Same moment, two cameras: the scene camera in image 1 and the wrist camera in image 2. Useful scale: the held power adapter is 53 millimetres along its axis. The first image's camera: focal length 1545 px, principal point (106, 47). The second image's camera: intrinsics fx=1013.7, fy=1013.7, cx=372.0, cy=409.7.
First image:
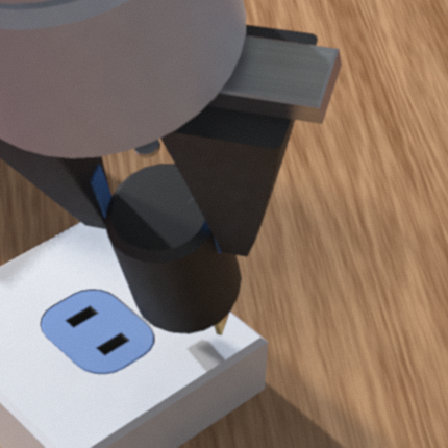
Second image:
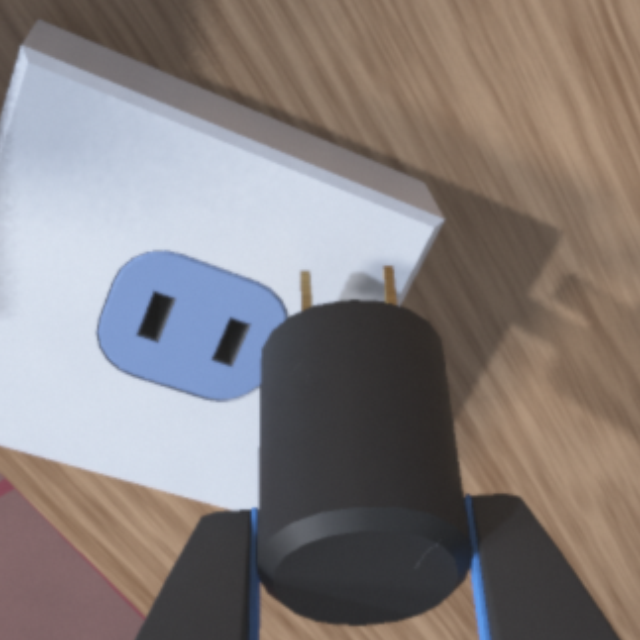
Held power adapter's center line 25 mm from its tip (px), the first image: (182, 269)
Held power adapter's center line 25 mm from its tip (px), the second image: (355, 405)
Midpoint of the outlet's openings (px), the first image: (97, 330)
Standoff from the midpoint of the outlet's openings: 5.4 mm
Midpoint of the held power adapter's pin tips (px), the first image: (199, 320)
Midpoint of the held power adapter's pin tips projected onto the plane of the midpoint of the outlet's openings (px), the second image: (343, 267)
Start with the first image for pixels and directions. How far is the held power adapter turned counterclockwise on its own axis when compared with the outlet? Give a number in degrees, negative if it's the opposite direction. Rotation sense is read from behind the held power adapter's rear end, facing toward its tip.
+29
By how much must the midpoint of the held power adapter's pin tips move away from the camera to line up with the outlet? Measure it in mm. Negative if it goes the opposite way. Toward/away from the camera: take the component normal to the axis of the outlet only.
+1.1
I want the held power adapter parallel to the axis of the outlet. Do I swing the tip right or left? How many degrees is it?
12° left
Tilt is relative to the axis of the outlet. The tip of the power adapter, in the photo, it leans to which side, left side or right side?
right
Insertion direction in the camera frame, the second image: [-0.14, -0.53, 0.84]
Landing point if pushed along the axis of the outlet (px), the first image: (199, 335)
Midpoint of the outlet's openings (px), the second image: (194, 329)
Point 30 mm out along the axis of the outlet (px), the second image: (193, 430)
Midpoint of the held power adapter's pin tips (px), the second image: (347, 281)
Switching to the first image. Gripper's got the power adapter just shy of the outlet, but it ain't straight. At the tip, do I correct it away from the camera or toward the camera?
Toward
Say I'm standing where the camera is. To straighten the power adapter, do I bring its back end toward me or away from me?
Away
